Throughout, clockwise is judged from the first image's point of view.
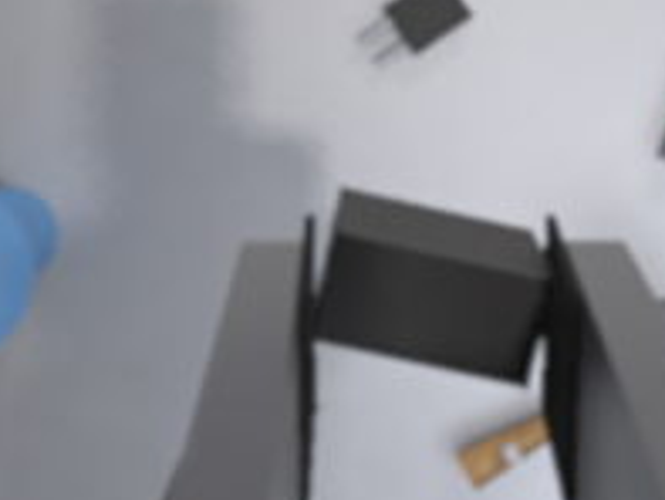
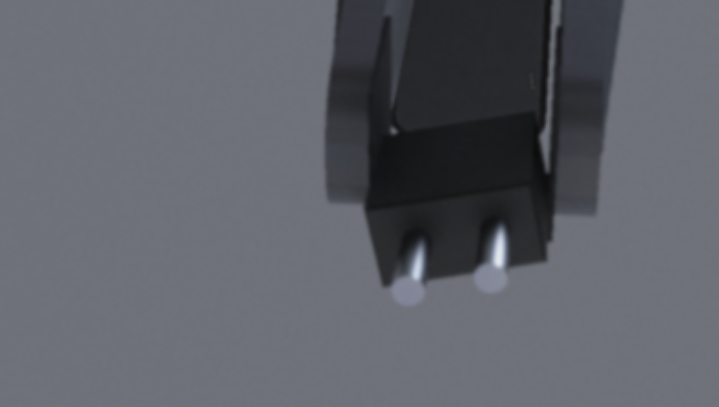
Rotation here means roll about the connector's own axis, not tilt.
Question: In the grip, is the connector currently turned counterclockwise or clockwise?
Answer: Clockwise
